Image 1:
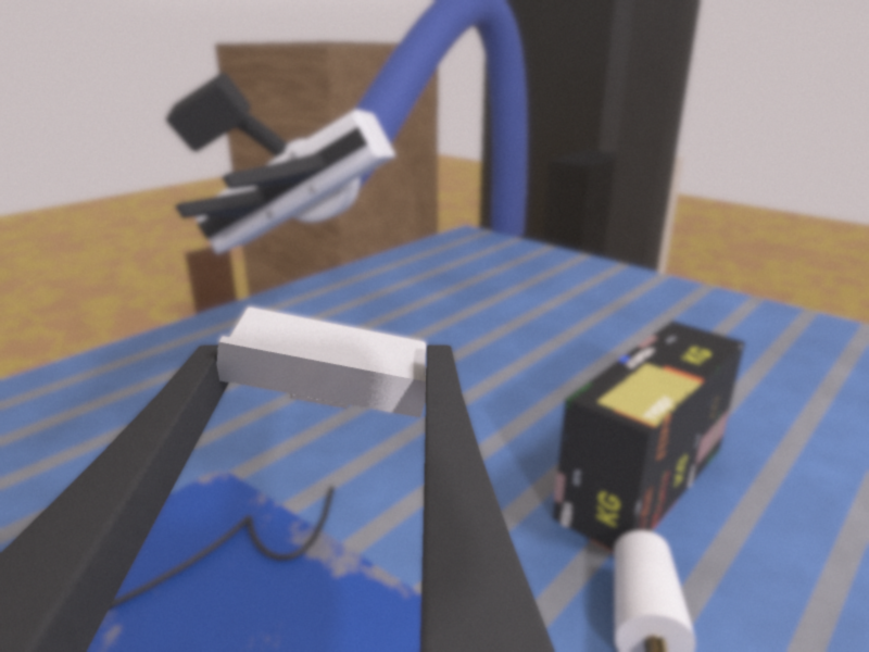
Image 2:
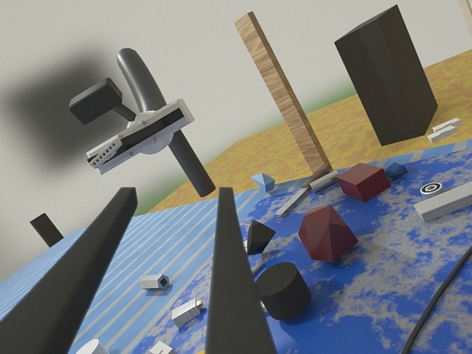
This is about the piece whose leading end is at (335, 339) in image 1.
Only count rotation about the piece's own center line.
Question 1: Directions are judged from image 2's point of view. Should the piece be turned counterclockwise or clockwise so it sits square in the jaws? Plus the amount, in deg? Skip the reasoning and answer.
clockwise, 13°
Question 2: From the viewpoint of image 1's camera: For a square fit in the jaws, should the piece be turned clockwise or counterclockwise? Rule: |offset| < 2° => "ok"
counterclockwise
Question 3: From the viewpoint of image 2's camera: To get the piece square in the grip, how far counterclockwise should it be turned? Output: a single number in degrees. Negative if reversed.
-13
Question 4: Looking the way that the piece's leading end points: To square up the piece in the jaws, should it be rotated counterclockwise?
yes
